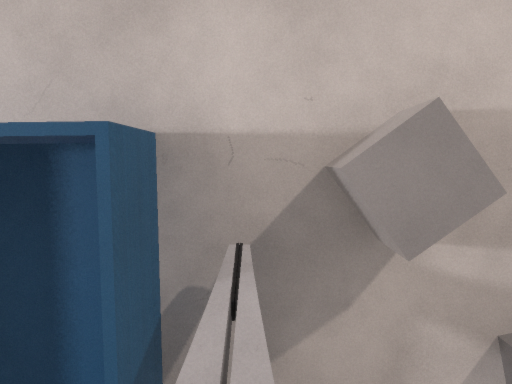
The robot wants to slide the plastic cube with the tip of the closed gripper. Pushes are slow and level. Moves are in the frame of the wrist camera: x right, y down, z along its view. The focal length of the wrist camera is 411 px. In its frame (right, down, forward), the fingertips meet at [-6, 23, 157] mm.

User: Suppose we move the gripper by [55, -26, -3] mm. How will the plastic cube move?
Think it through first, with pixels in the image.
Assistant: The push goes from [240, 251] to [388, 184].
In the image, it goes mostly right.
The center of mass is at [404, 177].
The push's line passes through the center of mass.
Pushing right, through the center of mass, slides it with almost no turn.
Answer: It slides along with almost no turn.
